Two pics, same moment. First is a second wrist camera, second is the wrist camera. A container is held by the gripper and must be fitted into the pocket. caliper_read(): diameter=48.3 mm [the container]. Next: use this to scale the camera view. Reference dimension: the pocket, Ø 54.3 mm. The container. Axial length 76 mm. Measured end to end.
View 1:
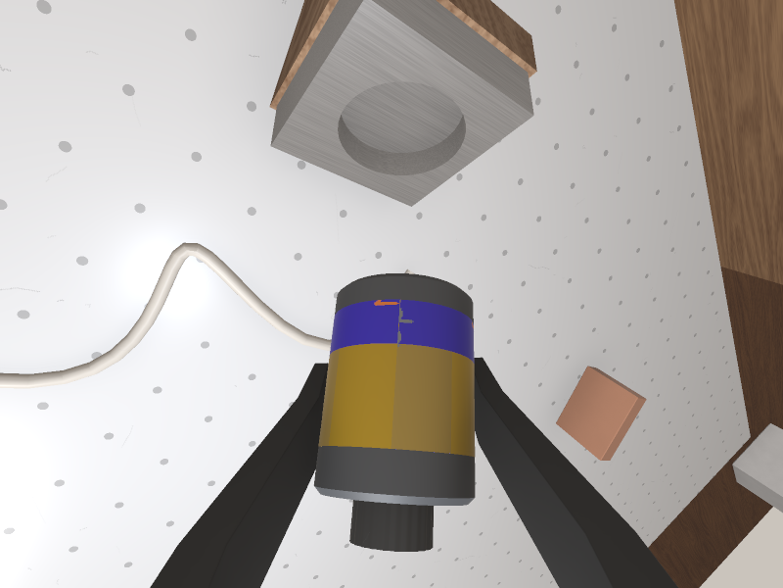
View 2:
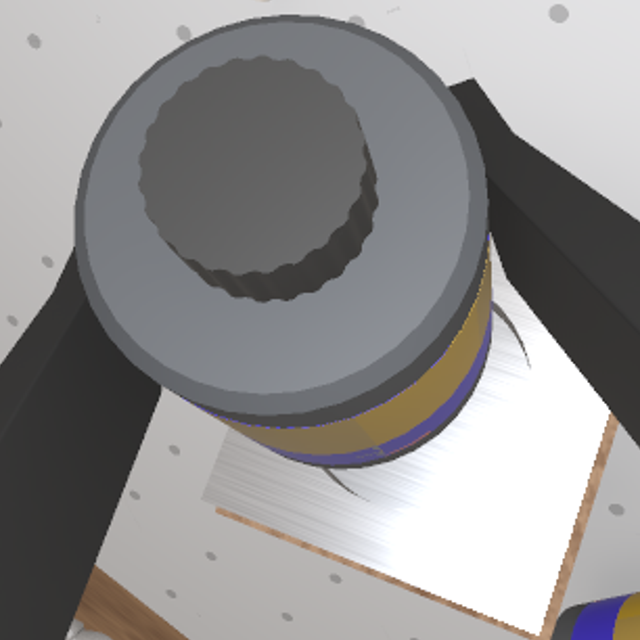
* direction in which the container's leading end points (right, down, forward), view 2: [0.15, 0.30, 0.94]
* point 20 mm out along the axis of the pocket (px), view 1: (401, 173)
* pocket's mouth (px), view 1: (401, 135)
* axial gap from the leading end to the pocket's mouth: 75.8 mm
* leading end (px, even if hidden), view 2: (345, 321)
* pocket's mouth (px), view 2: (410, 386)
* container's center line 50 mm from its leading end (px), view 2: (293, 234)
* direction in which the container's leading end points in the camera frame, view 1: [0.06, -0.92, 0.38]
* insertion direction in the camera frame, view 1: [0.02, -0.93, 0.38]
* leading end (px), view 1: (404, 299)
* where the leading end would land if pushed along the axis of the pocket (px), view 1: (405, 133)
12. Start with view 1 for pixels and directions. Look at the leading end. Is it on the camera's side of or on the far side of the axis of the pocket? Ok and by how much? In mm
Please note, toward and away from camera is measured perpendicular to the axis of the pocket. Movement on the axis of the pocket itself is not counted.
camera's side, 0.7 mm
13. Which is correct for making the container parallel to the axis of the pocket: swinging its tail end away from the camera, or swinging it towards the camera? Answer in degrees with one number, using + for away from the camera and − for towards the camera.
0
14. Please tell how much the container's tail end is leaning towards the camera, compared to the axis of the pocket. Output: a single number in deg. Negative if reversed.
0
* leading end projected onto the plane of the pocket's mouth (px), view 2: (403, 391)
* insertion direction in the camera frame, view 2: [0.19, 0.29, 0.94]
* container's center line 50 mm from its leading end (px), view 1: (396, 447)
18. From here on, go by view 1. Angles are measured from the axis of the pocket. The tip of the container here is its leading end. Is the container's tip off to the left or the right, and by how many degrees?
The right, 3°
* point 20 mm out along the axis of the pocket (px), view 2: (398, 371)
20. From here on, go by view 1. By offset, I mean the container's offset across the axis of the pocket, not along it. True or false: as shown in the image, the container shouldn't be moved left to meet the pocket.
False
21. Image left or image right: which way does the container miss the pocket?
Image right
